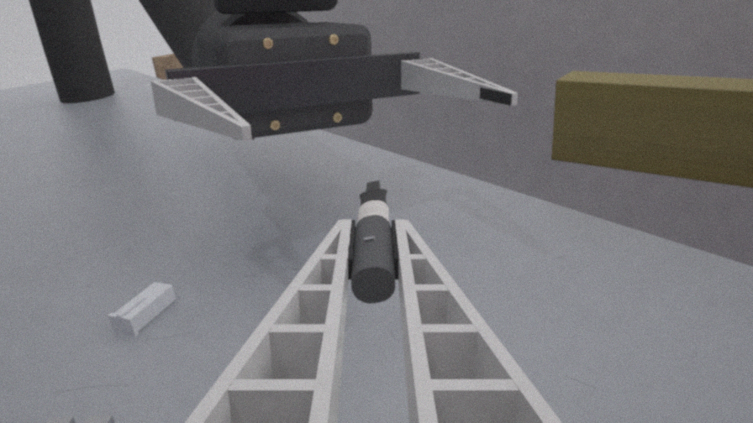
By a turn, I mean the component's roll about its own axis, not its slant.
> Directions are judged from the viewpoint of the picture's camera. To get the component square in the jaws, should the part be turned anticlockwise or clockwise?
Clockwise
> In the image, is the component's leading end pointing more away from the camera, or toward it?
Away
